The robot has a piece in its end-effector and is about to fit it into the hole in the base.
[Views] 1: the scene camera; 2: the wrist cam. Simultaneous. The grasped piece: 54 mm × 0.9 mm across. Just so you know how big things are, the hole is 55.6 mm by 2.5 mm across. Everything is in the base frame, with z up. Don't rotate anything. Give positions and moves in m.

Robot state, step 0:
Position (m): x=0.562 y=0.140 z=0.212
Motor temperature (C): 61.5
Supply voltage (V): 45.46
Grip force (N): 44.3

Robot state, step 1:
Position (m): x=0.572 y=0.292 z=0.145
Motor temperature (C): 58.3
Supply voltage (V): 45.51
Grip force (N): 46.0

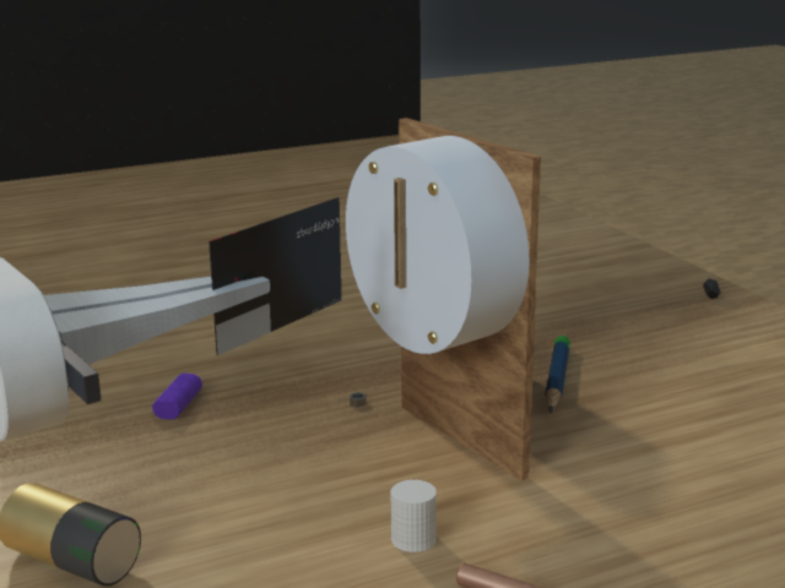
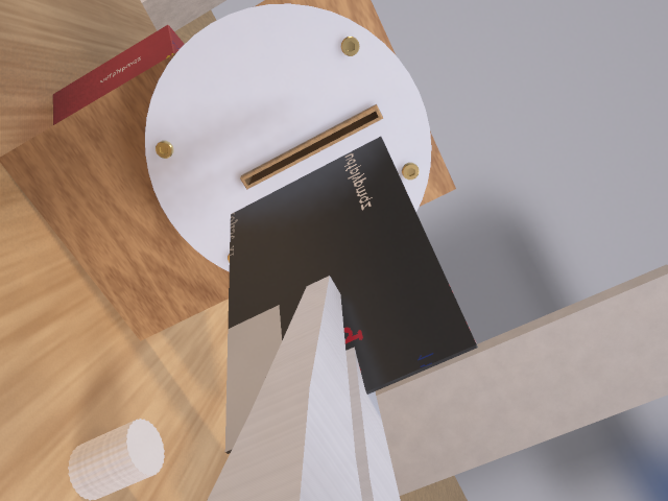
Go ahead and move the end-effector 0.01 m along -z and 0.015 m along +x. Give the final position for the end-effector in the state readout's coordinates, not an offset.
x=0.587 y=0.292 z=0.135
